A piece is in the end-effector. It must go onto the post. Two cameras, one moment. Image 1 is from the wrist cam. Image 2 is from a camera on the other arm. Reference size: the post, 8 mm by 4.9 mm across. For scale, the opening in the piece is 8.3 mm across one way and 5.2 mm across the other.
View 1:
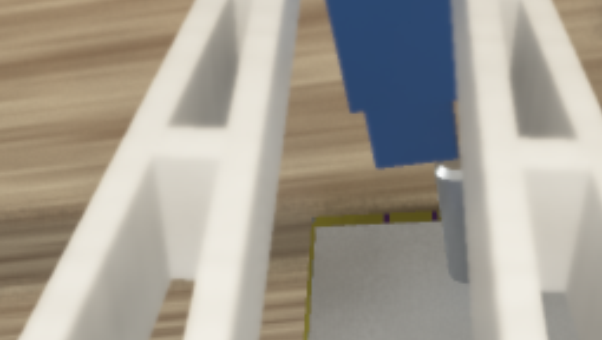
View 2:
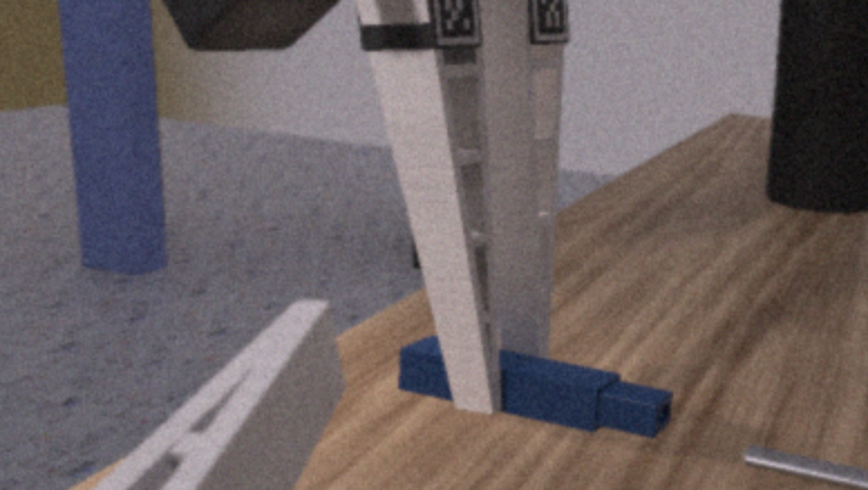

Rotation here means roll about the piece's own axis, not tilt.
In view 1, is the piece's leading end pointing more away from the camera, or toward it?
away
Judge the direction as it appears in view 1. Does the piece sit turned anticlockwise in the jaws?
yes
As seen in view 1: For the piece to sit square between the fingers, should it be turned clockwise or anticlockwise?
clockwise
